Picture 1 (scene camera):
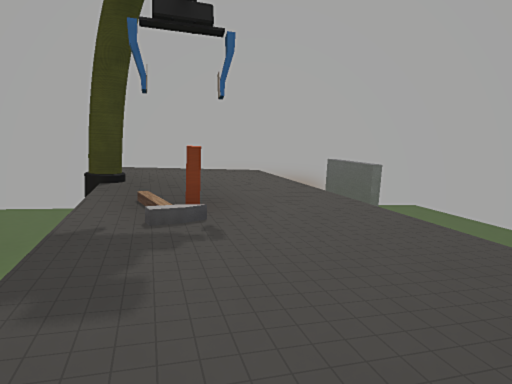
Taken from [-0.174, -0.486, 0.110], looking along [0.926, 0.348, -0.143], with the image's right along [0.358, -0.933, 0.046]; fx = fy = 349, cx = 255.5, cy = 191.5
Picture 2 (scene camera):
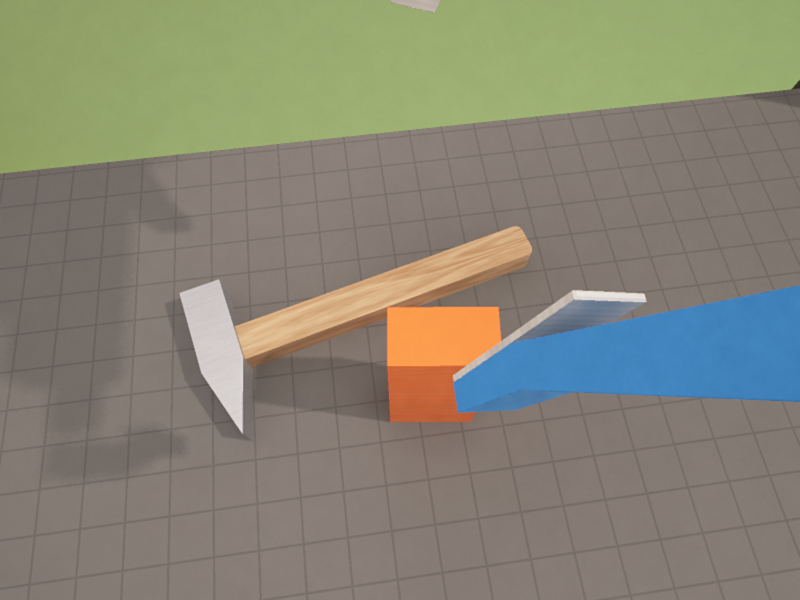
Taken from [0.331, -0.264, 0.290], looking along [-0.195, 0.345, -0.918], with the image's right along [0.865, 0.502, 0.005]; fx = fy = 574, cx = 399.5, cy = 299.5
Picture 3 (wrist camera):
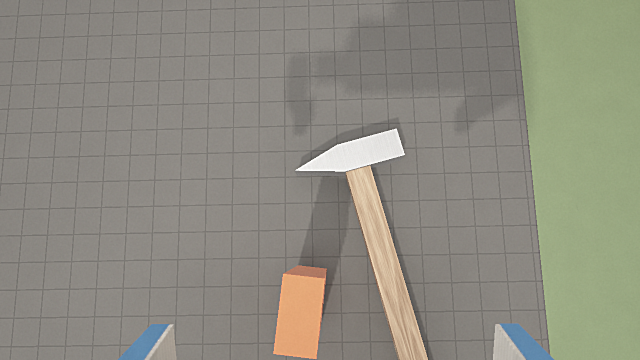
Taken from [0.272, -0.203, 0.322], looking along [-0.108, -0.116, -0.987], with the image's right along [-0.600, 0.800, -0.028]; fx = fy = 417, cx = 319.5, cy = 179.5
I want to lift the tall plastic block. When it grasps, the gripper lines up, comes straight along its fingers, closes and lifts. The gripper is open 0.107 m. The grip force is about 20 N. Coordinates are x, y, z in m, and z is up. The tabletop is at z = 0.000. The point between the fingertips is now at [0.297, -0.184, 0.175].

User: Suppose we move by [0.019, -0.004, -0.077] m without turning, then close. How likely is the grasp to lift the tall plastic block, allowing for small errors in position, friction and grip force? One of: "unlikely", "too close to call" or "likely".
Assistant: too close to call

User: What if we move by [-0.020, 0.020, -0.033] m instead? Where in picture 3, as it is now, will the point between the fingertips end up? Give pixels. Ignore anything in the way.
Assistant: [400, 314]

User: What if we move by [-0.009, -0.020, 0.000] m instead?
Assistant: [302, 285]
